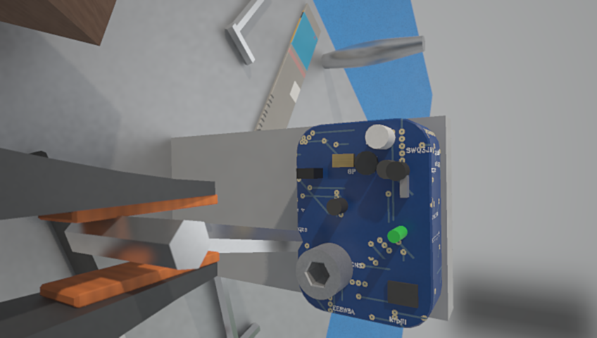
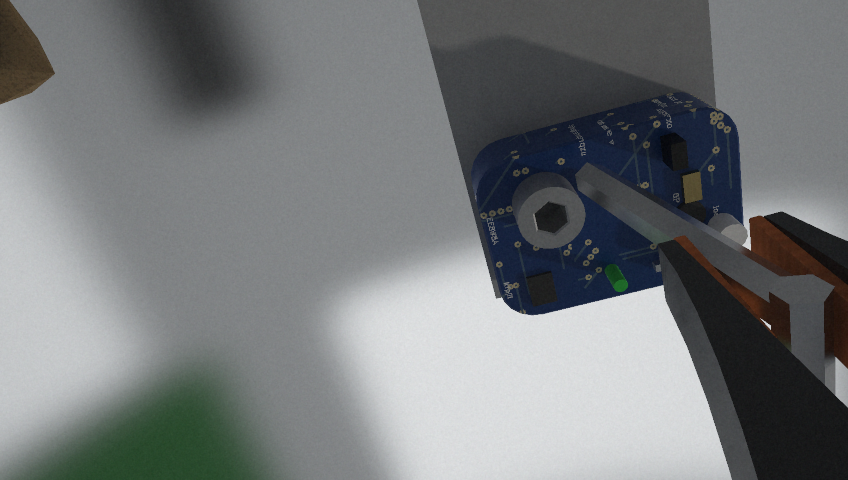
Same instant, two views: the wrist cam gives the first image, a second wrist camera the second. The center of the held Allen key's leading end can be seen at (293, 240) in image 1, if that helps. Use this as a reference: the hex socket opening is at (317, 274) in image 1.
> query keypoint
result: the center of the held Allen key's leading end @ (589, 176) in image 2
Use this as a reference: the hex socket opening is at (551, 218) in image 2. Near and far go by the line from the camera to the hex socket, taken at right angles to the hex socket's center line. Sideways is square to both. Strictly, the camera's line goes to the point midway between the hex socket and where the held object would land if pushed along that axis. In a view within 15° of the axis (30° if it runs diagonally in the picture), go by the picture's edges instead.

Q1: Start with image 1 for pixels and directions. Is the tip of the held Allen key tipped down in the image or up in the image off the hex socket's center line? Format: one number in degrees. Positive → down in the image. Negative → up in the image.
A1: 10

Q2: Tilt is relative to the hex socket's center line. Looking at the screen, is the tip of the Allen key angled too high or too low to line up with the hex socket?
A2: Too low

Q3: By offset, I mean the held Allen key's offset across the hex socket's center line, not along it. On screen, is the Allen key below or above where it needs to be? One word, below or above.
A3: above

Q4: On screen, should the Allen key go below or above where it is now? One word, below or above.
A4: below

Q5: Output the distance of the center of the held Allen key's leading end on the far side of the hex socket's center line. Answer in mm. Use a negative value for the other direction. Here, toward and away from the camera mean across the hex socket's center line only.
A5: 2.7

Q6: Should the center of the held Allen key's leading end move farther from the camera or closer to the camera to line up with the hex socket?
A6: closer
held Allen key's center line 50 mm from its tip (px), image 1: (168, 236)
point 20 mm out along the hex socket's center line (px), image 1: (282, 294)
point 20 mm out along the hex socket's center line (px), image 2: (570, 257)
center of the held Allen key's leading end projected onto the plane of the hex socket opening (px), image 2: (588, 175)
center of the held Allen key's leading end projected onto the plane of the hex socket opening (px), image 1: (294, 240)
